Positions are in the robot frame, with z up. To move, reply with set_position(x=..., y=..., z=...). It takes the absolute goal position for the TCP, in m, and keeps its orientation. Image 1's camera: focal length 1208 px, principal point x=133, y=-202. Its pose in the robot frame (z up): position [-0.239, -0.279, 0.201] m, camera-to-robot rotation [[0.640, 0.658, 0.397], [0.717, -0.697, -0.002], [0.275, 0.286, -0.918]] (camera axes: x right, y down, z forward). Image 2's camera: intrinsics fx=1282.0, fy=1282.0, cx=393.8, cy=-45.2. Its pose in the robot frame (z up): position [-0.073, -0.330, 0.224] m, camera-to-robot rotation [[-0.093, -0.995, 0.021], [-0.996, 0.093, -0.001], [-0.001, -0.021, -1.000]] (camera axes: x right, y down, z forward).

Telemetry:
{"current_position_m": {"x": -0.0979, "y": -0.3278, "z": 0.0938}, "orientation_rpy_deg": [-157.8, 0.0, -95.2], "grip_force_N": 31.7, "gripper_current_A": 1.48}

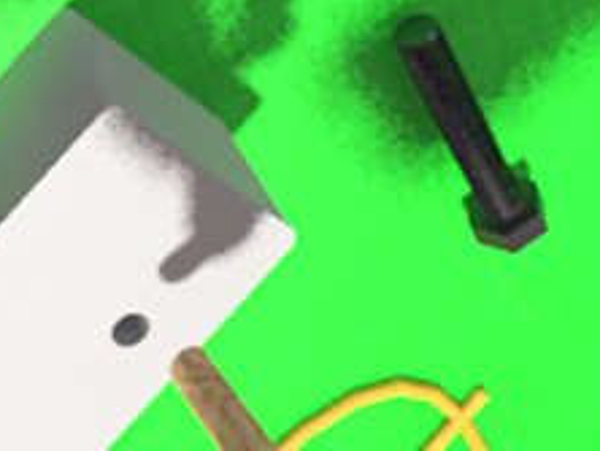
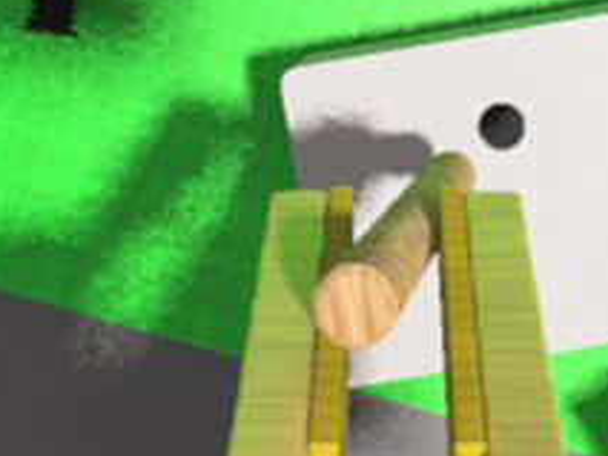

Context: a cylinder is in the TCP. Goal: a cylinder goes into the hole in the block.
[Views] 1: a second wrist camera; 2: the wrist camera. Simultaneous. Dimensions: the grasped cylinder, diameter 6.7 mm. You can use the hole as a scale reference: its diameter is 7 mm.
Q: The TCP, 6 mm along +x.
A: set_position(x=-0.0919, y=-0.3278, z=0.0938)

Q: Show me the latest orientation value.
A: [-157.8, 0.0, -95.2]

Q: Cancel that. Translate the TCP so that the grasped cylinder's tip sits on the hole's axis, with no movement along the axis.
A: set_position(x=-0.0943, y=-0.3363, z=0.0938)
